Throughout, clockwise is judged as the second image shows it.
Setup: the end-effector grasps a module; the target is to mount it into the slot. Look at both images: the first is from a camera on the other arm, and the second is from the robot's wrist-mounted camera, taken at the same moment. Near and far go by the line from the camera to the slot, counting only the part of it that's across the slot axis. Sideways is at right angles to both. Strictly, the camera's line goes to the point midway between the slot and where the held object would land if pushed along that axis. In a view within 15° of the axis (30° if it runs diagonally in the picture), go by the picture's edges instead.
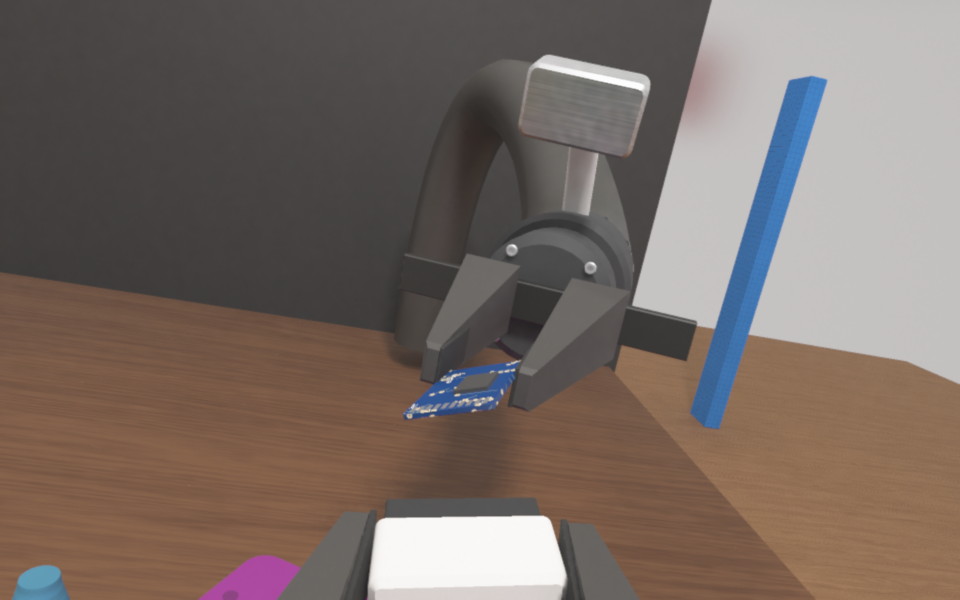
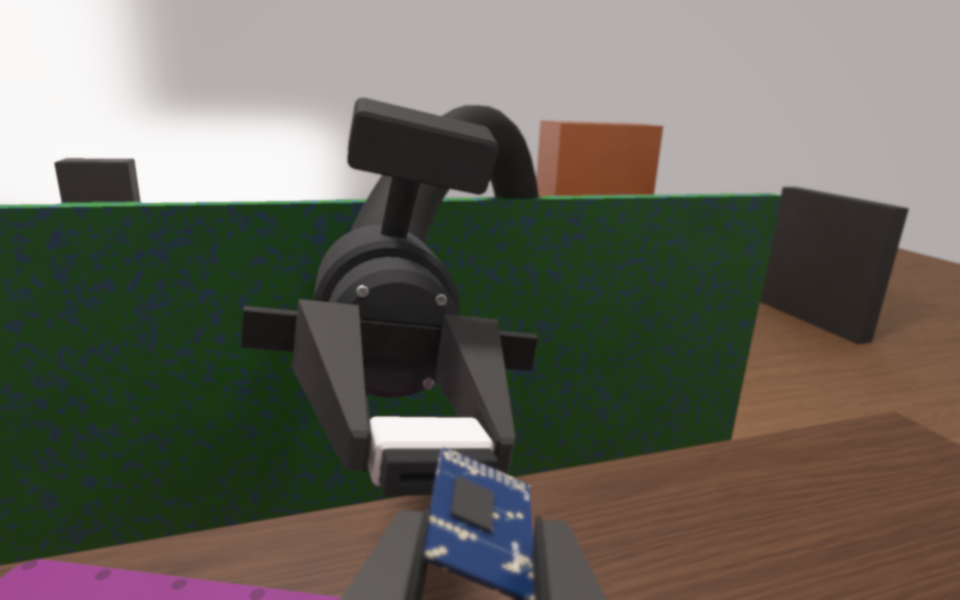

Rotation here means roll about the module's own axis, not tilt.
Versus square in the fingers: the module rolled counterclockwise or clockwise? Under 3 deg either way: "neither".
clockwise
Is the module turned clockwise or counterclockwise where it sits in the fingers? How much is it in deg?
clockwise, 24 deg
